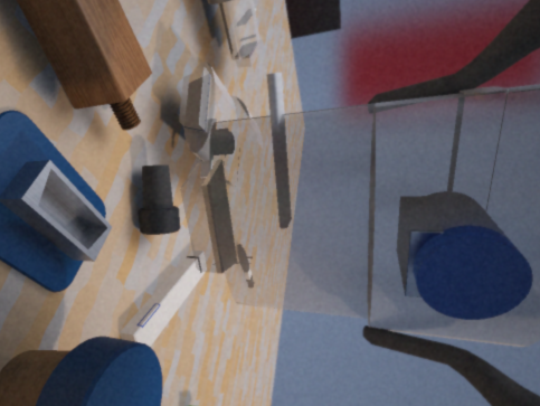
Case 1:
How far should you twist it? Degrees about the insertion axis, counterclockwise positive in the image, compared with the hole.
+30
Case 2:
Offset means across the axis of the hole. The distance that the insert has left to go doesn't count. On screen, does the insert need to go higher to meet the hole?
Yes
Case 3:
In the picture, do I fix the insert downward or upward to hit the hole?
Fix it upward in the picture.
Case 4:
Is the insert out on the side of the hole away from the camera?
No
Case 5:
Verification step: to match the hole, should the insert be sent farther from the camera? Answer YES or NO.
YES
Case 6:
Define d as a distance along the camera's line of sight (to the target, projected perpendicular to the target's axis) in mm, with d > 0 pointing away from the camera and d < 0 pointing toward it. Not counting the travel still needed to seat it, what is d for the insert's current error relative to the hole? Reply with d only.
-2
